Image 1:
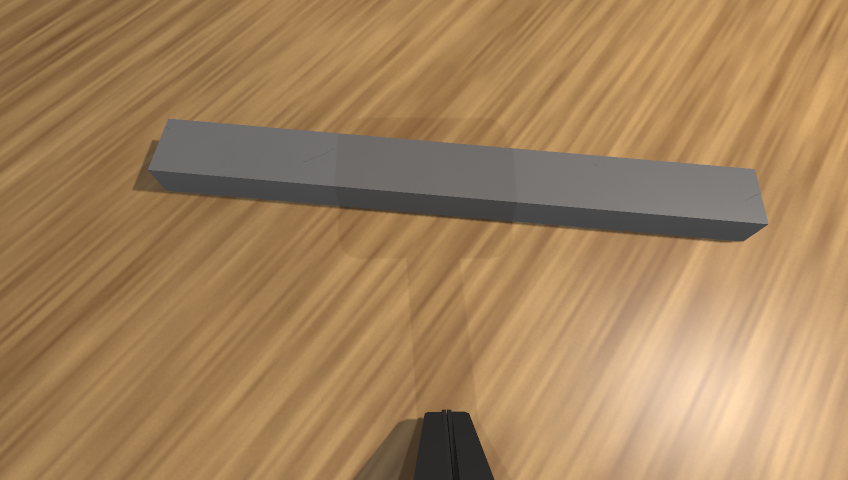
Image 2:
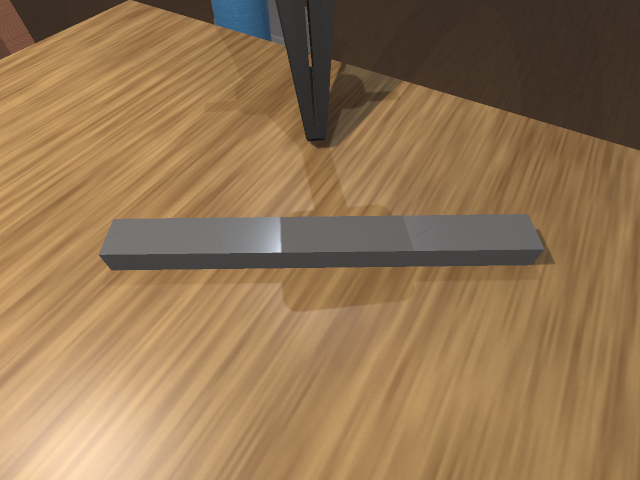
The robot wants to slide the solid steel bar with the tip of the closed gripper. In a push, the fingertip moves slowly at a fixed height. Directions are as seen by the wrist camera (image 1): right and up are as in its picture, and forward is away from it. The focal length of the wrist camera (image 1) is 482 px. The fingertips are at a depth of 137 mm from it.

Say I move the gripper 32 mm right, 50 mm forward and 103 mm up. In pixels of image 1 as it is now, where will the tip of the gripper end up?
(522, 107)

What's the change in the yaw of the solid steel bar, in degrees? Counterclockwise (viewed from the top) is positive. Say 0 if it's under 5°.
25

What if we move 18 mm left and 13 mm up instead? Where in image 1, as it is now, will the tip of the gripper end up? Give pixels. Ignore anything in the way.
(383, 377)
